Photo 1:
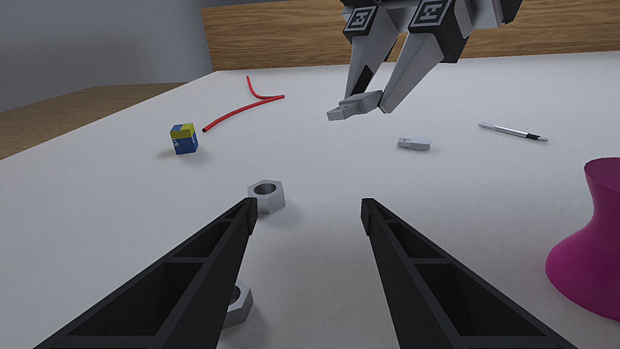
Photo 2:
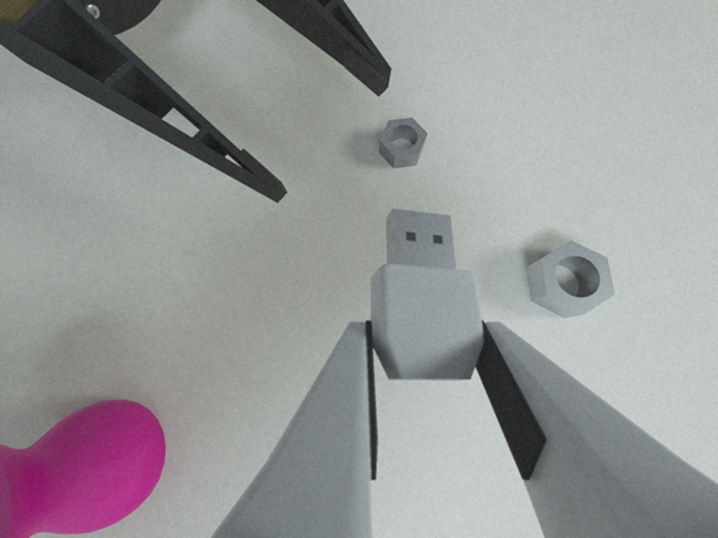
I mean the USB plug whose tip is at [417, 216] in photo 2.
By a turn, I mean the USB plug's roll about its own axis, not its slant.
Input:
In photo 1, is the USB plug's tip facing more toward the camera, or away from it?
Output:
Toward

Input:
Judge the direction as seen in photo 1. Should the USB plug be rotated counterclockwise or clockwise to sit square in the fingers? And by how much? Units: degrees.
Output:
13° clockwise
